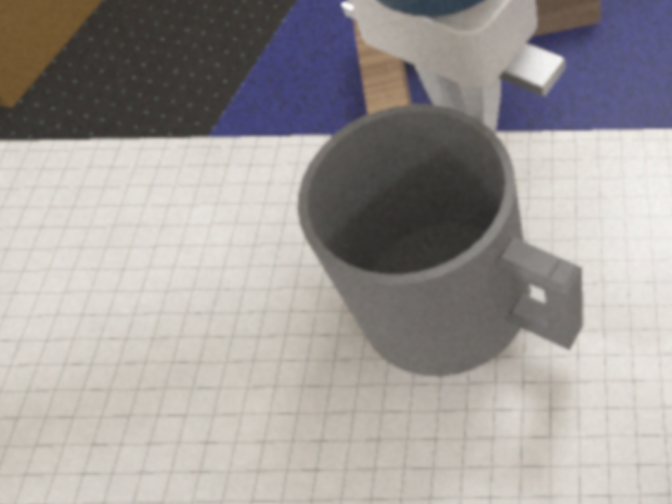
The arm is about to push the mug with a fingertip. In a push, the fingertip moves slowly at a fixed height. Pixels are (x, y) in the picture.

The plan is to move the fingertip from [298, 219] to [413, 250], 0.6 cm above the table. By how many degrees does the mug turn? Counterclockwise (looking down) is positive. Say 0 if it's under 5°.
-8

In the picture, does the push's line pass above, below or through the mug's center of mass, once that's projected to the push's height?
Above it

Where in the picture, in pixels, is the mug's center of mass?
[443, 261]
